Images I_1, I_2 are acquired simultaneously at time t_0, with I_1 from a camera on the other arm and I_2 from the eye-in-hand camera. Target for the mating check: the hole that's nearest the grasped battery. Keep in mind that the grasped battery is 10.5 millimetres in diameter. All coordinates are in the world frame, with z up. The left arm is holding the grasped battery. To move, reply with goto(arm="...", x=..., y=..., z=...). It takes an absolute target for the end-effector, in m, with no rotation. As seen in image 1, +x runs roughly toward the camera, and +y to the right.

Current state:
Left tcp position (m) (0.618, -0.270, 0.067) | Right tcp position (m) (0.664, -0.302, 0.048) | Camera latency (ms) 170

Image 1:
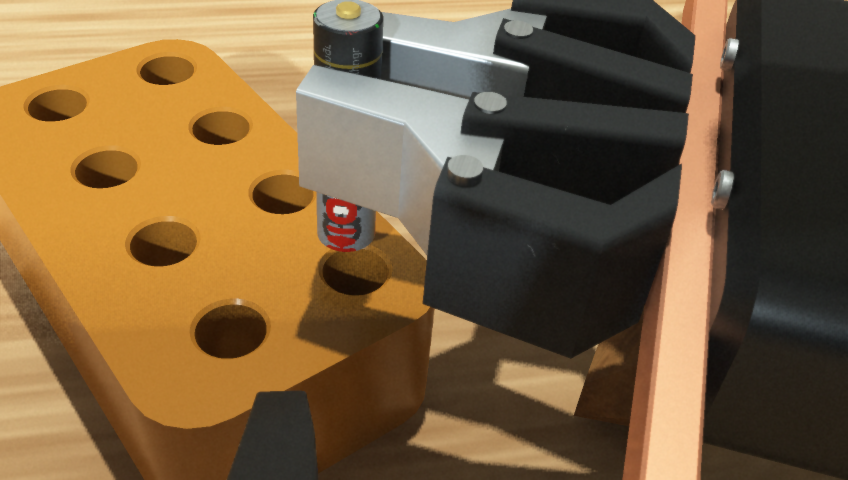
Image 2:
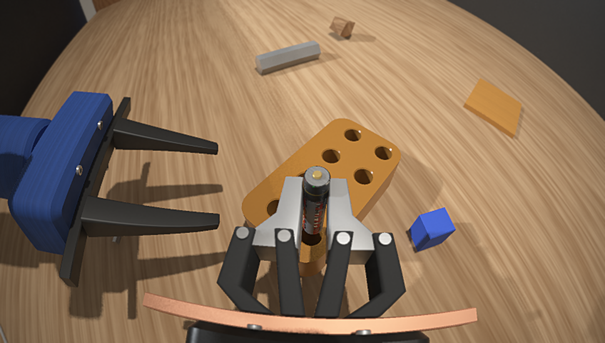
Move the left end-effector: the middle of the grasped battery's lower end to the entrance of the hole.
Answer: goto(arm="left", x=0.619, y=-0.268, z=0.059)

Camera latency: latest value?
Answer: 170 ms
